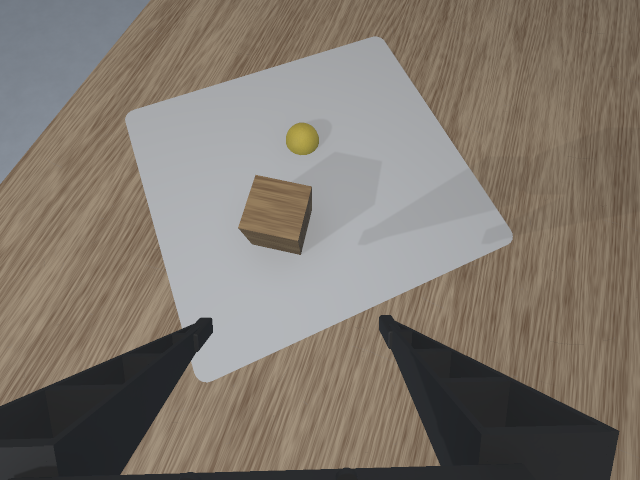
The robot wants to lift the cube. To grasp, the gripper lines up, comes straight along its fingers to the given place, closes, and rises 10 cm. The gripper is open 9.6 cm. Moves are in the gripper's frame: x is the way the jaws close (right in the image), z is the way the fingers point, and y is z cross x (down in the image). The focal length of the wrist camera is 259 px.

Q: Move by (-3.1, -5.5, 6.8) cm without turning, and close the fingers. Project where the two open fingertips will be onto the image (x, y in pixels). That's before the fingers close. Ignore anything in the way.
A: (201, 220) and (321, 220)

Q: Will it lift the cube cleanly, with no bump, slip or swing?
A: Yes
